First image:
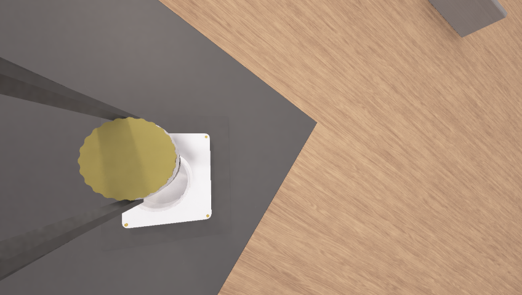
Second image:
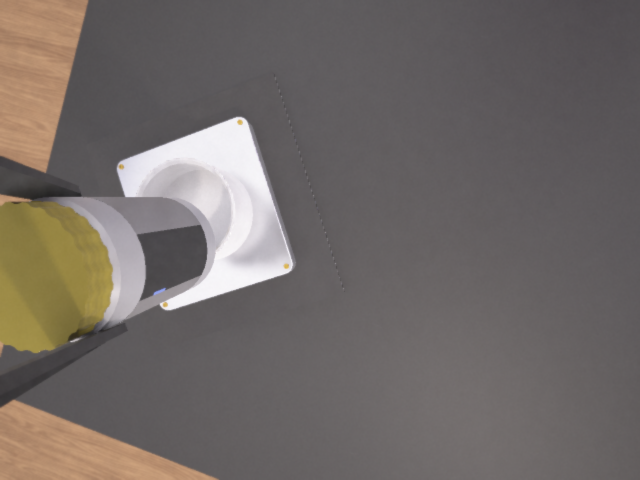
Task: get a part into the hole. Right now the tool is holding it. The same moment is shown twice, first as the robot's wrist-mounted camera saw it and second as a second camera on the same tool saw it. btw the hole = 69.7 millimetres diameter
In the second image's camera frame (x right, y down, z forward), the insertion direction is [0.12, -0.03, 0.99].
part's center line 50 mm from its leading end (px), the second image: (114, 258)
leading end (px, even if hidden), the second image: (173, 244)
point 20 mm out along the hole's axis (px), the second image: (168, 210)
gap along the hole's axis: 28.6 mm

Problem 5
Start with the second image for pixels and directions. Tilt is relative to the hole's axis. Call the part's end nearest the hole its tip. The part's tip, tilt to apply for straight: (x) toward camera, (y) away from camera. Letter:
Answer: y

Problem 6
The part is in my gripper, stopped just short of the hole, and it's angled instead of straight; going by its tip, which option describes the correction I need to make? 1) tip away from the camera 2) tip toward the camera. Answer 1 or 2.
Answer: 1

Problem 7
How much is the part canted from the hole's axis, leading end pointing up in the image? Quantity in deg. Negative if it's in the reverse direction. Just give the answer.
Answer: 5

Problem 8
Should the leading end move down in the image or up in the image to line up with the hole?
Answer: up

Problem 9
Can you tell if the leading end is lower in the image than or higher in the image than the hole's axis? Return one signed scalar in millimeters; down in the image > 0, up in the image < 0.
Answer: 22.4
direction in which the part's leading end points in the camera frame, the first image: [-0.36, 0.11, 0.93]
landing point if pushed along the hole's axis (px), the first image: (157, 162)
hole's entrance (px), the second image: (183, 211)
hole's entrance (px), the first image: (158, 181)

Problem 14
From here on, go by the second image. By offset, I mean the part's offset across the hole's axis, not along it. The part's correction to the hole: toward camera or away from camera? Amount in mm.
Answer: Away from camera, 8.3 mm.

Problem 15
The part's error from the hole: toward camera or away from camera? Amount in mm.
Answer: Toward camera, 8.3 mm.
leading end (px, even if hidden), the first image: (152, 163)
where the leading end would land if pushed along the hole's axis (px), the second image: (194, 243)

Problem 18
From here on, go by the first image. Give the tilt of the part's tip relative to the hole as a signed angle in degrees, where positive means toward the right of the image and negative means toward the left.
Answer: -5°

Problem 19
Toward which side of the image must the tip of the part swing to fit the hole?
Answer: Right

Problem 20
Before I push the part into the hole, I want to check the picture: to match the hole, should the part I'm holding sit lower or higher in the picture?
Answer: lower

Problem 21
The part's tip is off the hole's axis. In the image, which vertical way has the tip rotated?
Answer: Down

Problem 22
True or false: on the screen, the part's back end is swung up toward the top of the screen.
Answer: True
